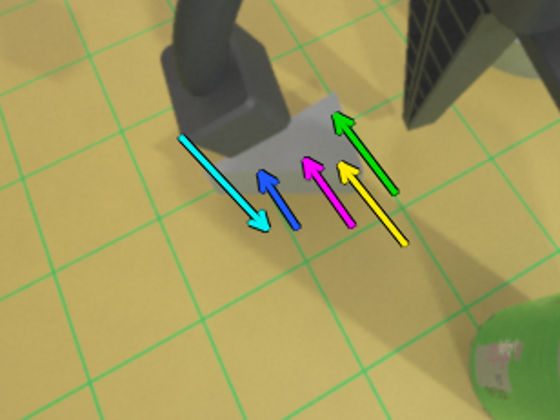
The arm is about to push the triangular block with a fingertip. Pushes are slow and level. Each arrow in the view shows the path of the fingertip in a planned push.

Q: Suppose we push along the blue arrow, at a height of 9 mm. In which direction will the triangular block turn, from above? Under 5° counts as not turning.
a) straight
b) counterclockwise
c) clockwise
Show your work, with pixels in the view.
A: The push goes from (296, 227) to (261, 174).
In the view, it goes mostly up.
The center of mass is at (303, 156). Projected to the push's height, it's at (304, 162).
The push's line passes left of the center of mass.
Pushing up, left of the center of mass, turns it clockwise.
Answer: c
